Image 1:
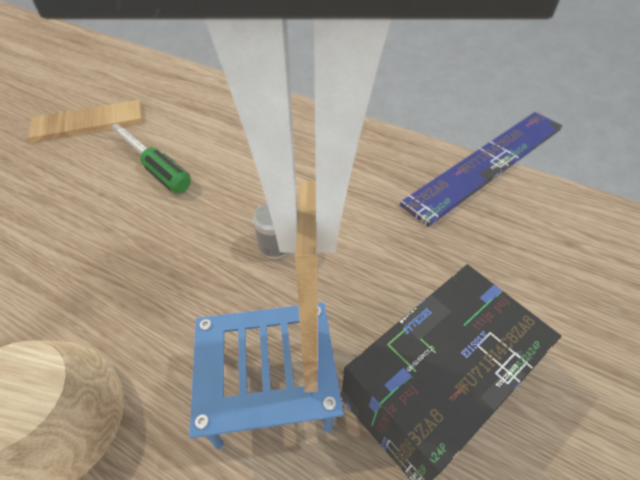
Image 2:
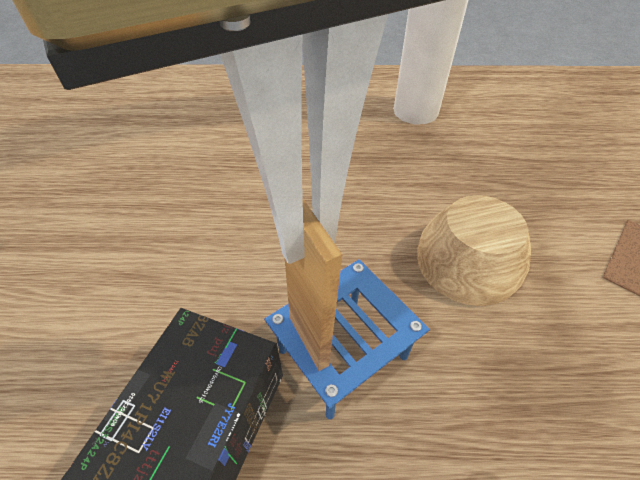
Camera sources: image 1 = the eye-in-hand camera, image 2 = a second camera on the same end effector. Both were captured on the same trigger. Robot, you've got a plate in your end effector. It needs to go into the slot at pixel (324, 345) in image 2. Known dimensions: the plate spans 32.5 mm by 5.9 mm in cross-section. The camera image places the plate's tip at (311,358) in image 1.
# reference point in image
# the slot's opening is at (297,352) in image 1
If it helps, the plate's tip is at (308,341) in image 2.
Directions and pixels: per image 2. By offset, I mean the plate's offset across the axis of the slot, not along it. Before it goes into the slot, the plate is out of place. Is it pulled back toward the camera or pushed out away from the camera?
Pushed out
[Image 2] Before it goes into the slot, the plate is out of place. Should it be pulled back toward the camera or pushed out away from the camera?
Pulled back
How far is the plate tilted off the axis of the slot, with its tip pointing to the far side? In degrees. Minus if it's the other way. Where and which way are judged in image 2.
3
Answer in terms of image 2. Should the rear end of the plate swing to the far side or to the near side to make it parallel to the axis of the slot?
Far side
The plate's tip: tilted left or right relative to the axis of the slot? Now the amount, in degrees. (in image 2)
Left, 1°
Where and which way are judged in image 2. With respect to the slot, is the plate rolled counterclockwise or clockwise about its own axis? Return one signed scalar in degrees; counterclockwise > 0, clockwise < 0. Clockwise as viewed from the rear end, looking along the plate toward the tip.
-8
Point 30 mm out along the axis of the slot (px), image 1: (295,323)
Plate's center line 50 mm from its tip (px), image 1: (309,300)
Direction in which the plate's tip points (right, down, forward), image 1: [0.00, 0.67, 0.74]
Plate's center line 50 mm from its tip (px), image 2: (308,293)
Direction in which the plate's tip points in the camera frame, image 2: [-0.02, 0.60, 0.80]
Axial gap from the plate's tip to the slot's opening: 0.30 cm
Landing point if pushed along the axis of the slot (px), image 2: (308,343)
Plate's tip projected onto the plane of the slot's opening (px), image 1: (311,361)
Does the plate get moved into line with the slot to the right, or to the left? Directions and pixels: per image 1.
left
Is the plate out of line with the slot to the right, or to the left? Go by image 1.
right
